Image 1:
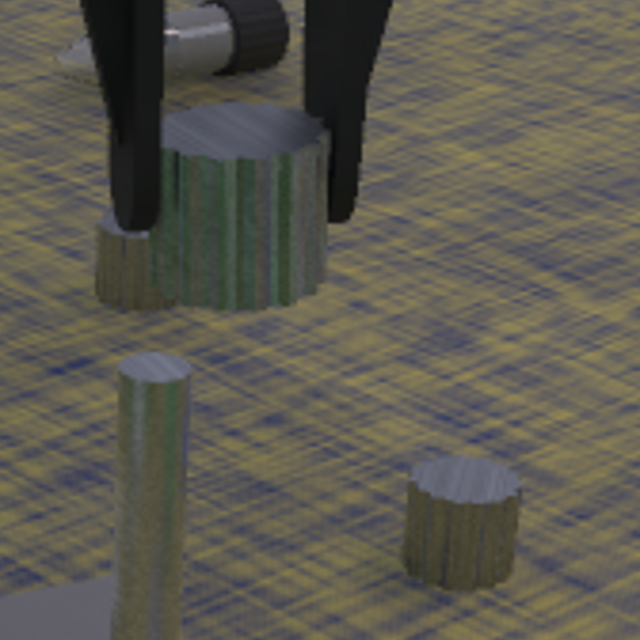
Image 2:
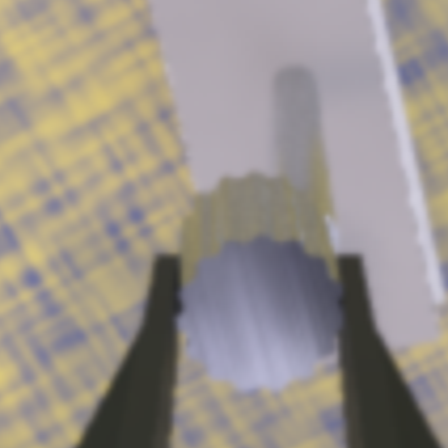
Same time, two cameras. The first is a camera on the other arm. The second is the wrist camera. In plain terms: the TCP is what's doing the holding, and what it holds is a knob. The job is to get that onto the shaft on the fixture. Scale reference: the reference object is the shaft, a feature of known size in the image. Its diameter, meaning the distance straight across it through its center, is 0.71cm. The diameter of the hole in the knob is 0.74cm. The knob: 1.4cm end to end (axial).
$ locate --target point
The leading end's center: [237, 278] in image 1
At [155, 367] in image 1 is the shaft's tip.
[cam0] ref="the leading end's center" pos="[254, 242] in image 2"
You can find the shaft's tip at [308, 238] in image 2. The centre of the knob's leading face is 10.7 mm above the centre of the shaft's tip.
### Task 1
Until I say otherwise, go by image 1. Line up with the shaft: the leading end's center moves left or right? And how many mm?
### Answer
7.4 mm left

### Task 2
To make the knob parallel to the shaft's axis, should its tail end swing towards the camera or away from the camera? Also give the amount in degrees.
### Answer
0.7° away

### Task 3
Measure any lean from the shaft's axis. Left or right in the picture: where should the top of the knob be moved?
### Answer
Right

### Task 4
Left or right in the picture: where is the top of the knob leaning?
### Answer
Left

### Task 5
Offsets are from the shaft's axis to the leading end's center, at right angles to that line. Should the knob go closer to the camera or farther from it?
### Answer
Farther
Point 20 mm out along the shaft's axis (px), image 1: [162, 168]
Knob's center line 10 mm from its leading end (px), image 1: [237, 175]
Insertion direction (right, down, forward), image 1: [-0.02, 0.87, 0.50]
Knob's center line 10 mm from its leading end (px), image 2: [259, 290]
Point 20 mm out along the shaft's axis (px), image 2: [316, 333]
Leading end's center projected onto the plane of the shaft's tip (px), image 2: [254, 198]
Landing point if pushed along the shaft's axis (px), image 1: [231, 384]

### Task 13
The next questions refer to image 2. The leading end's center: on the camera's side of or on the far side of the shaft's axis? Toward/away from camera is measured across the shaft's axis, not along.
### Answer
Camera's side

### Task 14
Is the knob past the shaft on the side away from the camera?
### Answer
No
